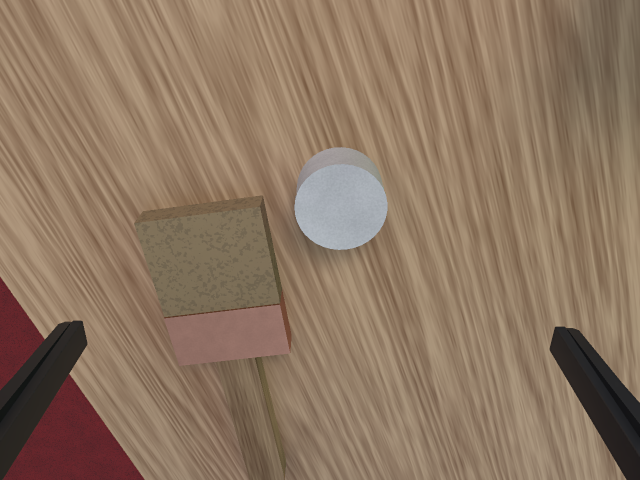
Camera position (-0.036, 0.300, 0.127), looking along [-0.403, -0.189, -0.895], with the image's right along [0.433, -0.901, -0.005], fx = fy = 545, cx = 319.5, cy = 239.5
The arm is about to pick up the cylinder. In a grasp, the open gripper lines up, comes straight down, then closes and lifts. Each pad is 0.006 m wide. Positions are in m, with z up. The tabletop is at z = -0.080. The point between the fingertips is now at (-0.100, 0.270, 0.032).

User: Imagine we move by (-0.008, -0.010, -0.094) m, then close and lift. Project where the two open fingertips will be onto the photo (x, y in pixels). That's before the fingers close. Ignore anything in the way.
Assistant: (203, 208) and (467, 211)

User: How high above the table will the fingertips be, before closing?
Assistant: 0.018 m

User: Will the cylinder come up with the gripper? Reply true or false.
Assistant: true

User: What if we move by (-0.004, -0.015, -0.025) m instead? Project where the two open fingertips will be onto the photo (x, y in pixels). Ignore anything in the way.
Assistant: (173, 307) and (550, 311)

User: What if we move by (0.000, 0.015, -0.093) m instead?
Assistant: (144, 164) and (420, 167)
